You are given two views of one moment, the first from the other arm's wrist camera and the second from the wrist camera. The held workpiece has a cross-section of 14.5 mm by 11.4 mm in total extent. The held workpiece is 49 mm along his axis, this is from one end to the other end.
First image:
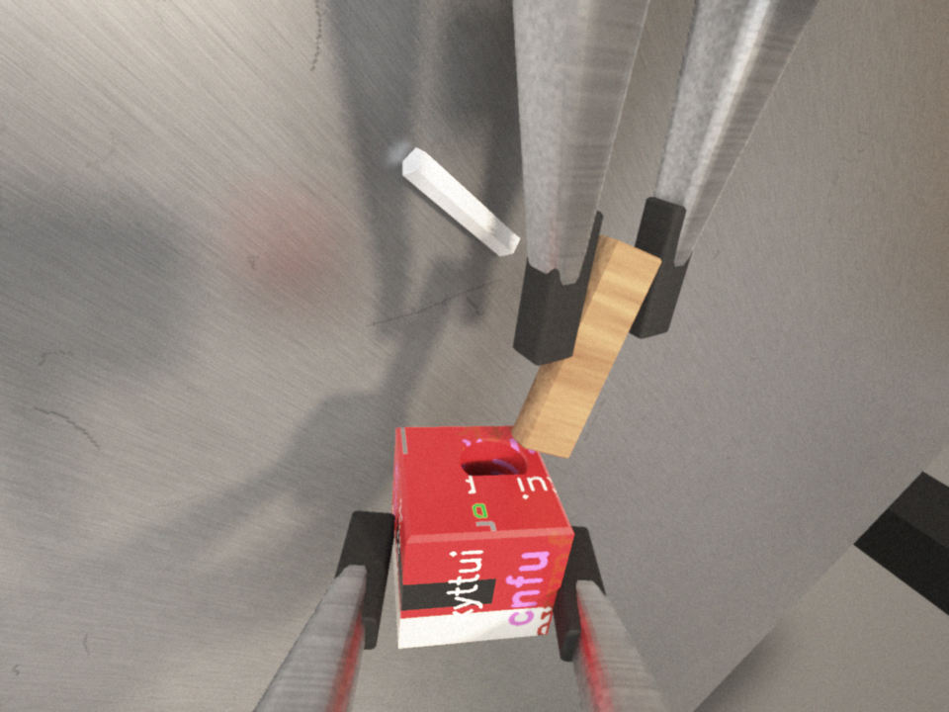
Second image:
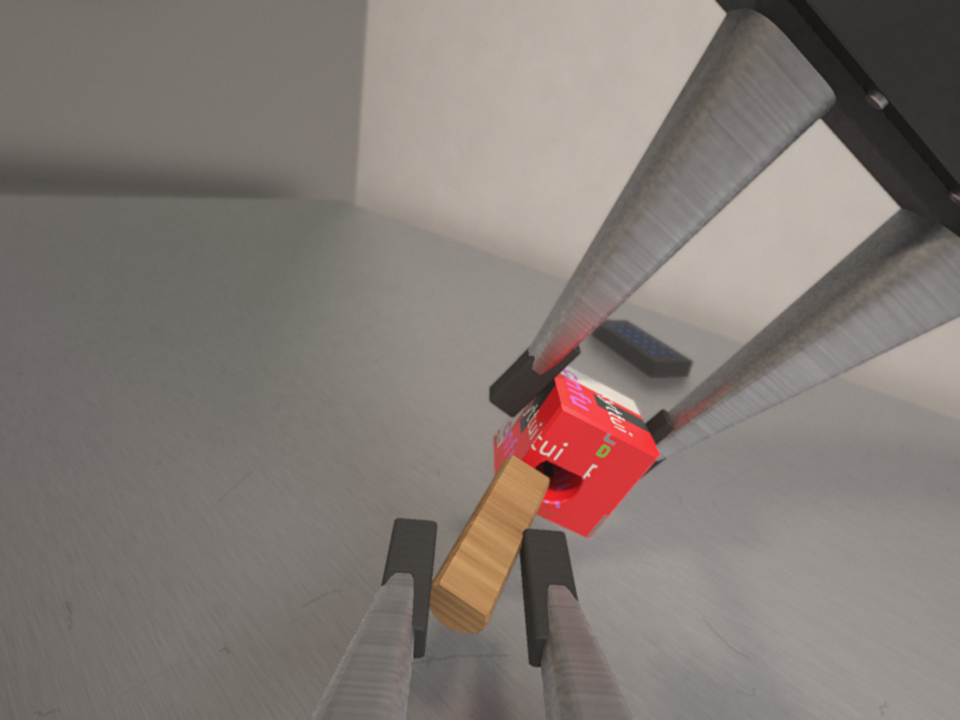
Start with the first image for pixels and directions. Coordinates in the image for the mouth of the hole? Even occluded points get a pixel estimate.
(493, 460)
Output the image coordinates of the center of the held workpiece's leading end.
(539, 445)
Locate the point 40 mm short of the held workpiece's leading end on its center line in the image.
(612, 285)
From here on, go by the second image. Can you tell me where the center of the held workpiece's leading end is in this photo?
(524, 475)
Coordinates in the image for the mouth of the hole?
(556, 481)
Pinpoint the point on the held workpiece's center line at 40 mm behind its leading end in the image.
(472, 578)
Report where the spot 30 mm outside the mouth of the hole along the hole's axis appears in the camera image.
(570, 557)
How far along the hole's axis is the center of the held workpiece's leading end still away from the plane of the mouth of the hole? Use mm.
3.5 mm
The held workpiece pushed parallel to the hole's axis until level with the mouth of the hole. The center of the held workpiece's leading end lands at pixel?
(524, 467)
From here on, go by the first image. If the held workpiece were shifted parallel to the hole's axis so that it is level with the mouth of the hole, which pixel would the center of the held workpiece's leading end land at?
(536, 457)
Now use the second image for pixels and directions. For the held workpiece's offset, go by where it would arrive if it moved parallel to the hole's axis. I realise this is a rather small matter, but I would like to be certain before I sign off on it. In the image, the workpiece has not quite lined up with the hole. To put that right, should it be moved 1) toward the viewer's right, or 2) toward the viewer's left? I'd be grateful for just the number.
1
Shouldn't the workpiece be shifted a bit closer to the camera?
No
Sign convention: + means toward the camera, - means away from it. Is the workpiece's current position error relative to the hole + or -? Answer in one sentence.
The error is +.
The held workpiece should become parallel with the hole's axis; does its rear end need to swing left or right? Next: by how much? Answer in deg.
right, 21°
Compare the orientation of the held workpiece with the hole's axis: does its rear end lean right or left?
left
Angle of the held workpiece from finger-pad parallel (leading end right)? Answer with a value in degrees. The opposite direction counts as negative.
21
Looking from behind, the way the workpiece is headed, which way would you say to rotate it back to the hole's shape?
Clockwise.
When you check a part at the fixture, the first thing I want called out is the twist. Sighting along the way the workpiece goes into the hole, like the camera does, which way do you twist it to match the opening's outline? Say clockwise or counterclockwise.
clockwise
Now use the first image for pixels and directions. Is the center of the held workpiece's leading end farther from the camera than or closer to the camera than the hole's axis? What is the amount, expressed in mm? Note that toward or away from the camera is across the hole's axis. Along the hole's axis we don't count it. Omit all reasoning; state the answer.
farther, 4.2 mm
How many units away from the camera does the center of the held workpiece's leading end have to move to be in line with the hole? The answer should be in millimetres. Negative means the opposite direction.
-4.2
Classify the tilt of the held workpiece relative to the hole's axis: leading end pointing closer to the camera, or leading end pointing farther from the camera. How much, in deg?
closer, 17°
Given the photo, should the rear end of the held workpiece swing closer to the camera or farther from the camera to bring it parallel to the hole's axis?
closer
